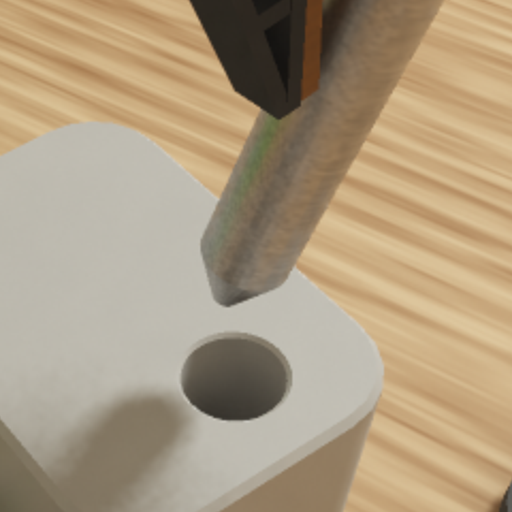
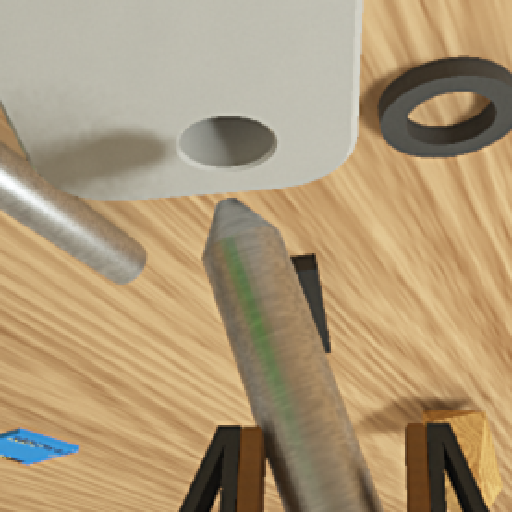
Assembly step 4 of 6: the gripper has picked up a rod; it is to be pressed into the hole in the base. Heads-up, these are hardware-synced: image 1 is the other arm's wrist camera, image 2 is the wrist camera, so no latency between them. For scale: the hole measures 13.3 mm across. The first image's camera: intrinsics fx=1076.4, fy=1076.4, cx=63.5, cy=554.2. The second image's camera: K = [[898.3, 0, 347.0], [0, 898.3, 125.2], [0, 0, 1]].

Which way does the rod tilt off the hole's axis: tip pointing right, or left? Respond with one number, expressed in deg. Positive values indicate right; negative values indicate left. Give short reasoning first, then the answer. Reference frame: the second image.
Tip at [226, 202]
30 mm back along its center line: [304, 425]
If it were straight, that would be at [234, 434]
The difference has a component of 71.7 px right
At about 8.72 px/mm, that's 71.7 / 8.72 = 8.2 mm
Its rear end leans asin(8.2 / 30) = 16° that way, so its tip points left
Answer: -16

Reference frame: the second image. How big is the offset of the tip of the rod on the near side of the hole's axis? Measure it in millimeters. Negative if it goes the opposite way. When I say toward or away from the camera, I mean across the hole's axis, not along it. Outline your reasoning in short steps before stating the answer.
The second image: tip at [226, 202], hole at [226, 145]
The first image: tip at [224, 297], hole at [234, 375]
Let g be the gap along the axis, d the offset away from the second image's camera, and s the offset to the right in the second image
s ≈ -0.3 mm
In the second image it looks 7.5 mm out along the axis: 0.83 g + 0.55 d = 7.5
In the first image it looks 8.8 mm out along the axis: 0.64 g - 0.59 d + 0.5 s = 8.8
Solving: g = 11.1 mm, d = -3.1 mm
Answer: 3.1

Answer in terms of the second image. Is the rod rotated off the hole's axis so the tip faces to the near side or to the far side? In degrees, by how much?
Near side, 7 degrees
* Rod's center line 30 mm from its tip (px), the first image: [340, 69]
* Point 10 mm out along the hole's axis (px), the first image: [241, 320]
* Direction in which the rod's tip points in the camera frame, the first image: [-0.24, 0.52, 0.82]
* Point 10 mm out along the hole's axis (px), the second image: [229, 207]
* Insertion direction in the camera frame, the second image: [-0.10, -0.82, 0.56]
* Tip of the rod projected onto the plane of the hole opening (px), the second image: [224, 132]
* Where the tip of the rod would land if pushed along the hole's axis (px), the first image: [217, 360]

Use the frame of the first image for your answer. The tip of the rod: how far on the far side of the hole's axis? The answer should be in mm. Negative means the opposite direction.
2.3

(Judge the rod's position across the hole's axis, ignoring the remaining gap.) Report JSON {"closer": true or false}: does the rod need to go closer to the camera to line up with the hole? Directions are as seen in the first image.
{"closer": true}

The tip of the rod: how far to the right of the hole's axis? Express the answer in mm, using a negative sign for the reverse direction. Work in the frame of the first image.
-2.3
